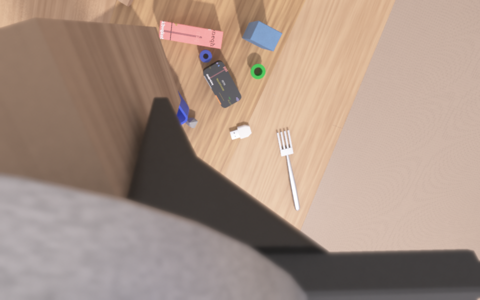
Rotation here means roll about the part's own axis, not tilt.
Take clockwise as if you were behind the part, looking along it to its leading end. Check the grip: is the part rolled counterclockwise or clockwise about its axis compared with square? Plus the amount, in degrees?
counterclockwise, 16 degrees
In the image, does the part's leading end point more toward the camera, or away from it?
away
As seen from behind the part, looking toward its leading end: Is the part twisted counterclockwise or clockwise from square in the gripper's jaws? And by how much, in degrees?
counterclockwise, 16 degrees
